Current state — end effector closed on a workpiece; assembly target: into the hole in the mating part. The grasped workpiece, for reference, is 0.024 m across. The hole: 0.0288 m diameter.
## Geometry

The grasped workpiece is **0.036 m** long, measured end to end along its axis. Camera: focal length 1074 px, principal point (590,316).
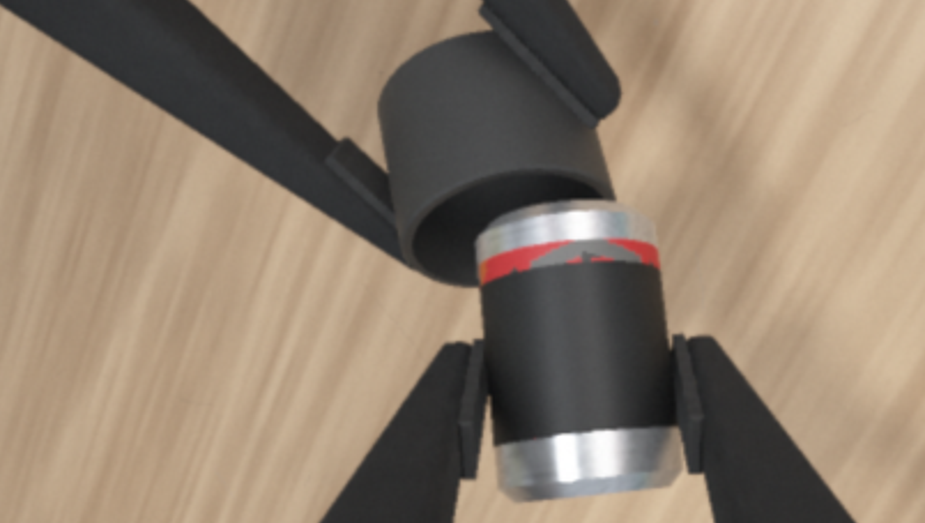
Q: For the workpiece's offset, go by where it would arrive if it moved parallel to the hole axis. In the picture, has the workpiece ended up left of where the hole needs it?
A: No
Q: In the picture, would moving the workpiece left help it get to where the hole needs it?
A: Yes
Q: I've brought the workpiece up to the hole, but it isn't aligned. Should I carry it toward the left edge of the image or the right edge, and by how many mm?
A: The left edge, 7.4 mm
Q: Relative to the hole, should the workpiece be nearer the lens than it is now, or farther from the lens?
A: Farther
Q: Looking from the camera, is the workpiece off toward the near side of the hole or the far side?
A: Near side
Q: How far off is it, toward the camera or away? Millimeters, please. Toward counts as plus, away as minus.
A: +10.3 mm
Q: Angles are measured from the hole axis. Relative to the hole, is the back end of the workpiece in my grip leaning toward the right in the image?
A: No
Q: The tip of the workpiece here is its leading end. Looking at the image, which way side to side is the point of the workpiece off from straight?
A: Right
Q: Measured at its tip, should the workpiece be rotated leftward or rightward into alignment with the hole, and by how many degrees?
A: Leftward, 8°
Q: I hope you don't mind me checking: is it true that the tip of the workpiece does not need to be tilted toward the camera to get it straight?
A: Yes
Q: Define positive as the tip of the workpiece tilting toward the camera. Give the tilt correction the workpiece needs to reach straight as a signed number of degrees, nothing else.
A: -16
